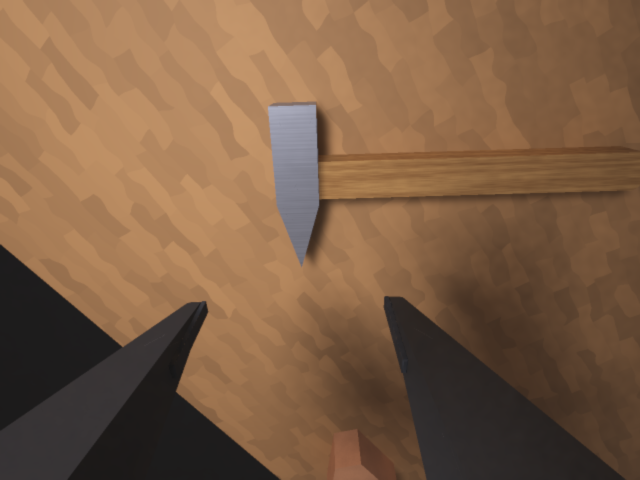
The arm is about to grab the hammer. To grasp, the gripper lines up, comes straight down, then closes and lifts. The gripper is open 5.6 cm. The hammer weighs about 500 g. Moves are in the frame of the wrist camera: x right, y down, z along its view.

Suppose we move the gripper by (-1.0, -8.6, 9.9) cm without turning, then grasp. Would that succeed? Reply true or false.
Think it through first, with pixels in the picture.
Open fingertips: (245, 132) and (337, 129)
Their height above the table: 1.4 cm
Way in: clear.
The fingers overlap it by 1.3 cm from their tips.
Width at the pads: 2.6 cm
Once gripped, the pads press on it head-on.
Weight: about 500 g
Center of mass: (318, 173), 3.0 cm horizontally from the middle of where it's gripped
The pads can hold that.
Answer: true
